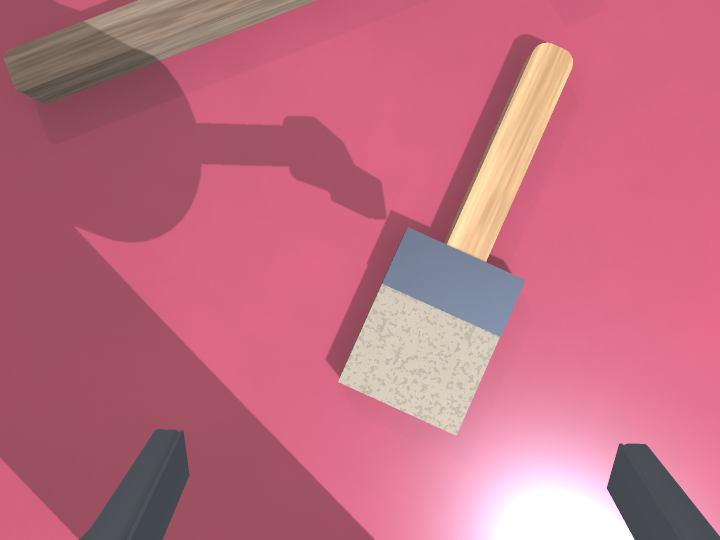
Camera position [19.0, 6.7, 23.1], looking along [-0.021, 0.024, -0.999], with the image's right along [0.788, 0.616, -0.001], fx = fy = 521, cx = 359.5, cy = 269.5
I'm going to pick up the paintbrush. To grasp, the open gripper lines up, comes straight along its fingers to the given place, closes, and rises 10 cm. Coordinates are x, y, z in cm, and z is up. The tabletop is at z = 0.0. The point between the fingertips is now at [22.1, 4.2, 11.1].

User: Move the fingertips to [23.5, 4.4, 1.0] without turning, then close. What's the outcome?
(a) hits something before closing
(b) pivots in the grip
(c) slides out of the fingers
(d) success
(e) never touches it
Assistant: c

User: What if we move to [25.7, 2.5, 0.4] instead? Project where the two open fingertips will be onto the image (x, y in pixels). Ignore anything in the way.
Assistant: [311, 457] and [536, 464]

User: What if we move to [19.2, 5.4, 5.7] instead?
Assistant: [195, 317] and [486, 325]

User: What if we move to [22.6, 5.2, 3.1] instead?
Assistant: [284, 371] and [538, 379]

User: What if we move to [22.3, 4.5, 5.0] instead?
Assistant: [257, 393] and [538, 402]
